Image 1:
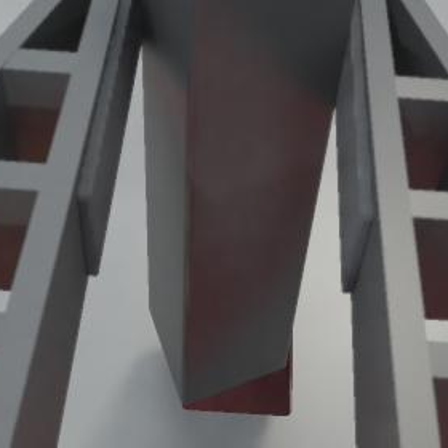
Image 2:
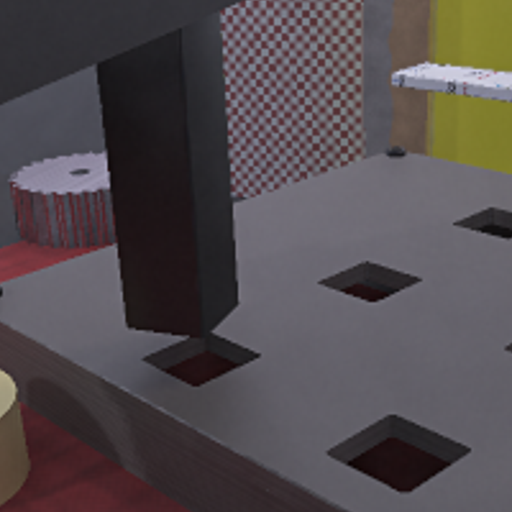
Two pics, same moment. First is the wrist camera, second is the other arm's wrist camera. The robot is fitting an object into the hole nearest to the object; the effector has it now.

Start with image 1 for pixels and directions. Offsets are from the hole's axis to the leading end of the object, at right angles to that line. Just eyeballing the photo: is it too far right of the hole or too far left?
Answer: It's too far left.
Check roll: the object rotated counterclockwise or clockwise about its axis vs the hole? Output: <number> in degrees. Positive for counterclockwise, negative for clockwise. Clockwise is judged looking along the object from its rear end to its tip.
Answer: +24
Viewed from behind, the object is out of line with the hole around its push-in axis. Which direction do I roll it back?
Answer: Clockwise
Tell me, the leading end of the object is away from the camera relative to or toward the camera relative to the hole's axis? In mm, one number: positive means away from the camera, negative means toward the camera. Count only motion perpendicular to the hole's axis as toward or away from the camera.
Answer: -1
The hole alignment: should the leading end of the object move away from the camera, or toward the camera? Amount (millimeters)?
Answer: Away, 1 mm
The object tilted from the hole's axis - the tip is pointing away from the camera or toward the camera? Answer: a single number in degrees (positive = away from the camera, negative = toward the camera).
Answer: 0
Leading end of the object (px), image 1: [216, 334]
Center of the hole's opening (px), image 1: [239, 358]
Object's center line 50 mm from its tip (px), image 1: [230, 148]
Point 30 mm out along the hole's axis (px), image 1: [249, 266]
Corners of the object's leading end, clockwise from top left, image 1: [147, 304], [246, 271], [288, 366], [181, 406]
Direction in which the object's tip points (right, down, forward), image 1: [-0.07, 0.74, 0.67]
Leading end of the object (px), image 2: [183, 315]
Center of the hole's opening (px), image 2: [201, 357]
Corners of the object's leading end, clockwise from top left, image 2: [124, 327], [165, 293], [240, 303], [204, 339]
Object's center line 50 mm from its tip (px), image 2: [162, 75]
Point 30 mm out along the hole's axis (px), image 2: [190, 223]
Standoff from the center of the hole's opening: 9 mm
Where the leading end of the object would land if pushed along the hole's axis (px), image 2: [186, 351]
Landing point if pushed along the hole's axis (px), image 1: [214, 359]
